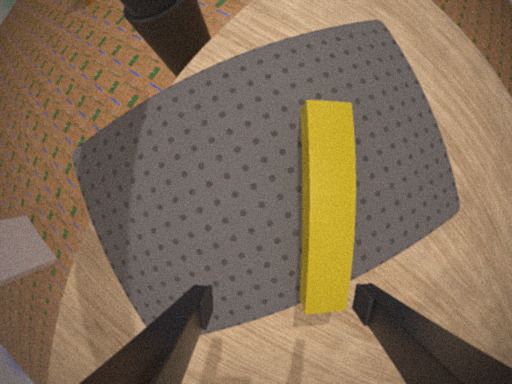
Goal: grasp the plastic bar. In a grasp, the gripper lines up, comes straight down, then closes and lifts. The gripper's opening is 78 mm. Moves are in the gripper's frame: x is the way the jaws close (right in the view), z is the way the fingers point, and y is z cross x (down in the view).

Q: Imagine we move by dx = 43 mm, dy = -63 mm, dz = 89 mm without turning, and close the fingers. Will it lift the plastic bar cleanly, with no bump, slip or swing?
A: Yes.

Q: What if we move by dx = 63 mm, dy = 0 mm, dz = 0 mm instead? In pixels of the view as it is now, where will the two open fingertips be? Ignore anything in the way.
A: (328, 298) and (434, 282)

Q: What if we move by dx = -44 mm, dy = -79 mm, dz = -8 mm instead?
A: (126, 148) and (283, 144)

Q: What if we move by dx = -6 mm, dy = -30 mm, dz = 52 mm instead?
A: (217, 225) and (324, 226)

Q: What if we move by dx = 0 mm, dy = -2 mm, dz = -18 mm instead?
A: (205, 312) and (367, 308)

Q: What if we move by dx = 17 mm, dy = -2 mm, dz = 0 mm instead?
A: (244, 296) and (379, 289)

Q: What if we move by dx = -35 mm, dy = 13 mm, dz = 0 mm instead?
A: (158, 308) and (292, 318)

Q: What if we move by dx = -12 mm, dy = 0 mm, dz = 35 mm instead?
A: (205, 272) and (319, 273)

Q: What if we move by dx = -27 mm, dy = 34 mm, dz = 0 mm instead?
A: (173, 337) and (301, 345)
